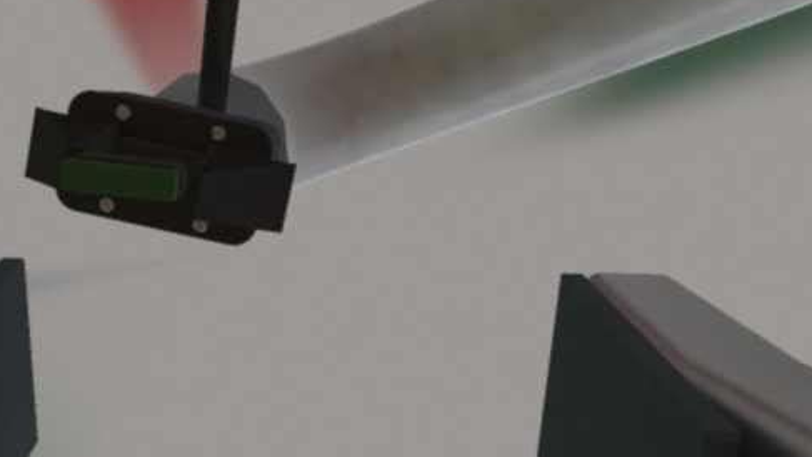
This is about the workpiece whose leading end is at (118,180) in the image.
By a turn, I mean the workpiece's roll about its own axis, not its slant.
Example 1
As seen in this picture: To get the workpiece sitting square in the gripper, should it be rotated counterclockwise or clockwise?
Clockwise

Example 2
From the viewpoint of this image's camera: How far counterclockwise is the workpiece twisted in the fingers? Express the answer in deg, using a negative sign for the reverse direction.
5.8
